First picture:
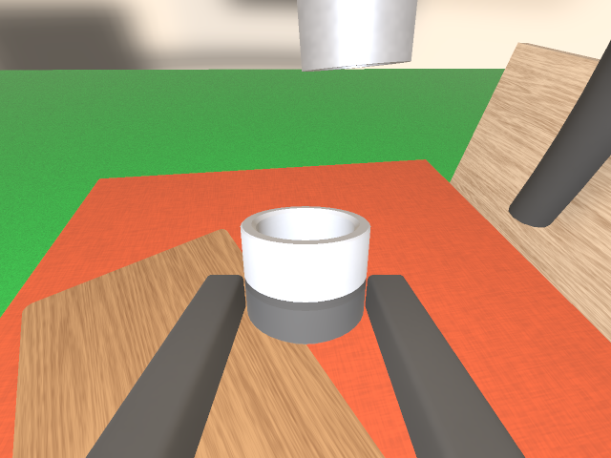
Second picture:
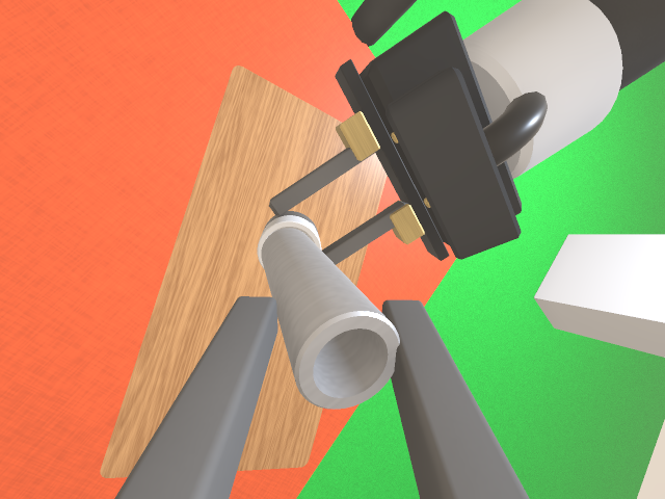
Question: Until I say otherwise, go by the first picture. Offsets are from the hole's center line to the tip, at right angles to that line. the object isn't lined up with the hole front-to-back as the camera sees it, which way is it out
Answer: forward, toward the camera

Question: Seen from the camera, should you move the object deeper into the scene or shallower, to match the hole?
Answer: Deeper

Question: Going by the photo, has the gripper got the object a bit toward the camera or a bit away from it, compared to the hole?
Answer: A bit toward the camera, 5 mm.

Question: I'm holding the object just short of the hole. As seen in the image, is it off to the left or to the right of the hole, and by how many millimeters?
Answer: To the right, 9 mm

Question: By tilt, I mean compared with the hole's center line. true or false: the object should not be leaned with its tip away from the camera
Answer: true

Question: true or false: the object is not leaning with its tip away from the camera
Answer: false

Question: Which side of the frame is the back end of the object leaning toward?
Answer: Left

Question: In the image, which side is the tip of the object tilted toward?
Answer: Right
